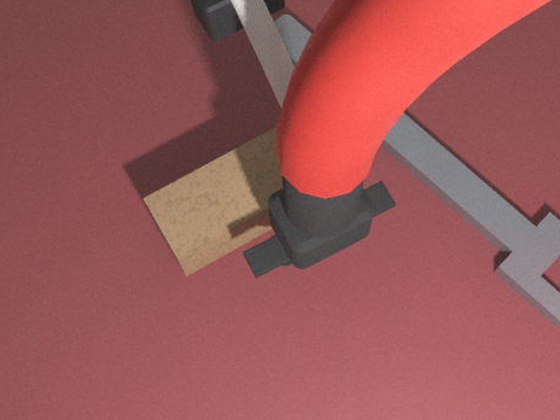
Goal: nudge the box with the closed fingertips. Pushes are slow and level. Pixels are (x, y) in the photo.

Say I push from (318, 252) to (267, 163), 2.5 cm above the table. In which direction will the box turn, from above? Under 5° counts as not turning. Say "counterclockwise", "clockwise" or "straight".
counterclockwise
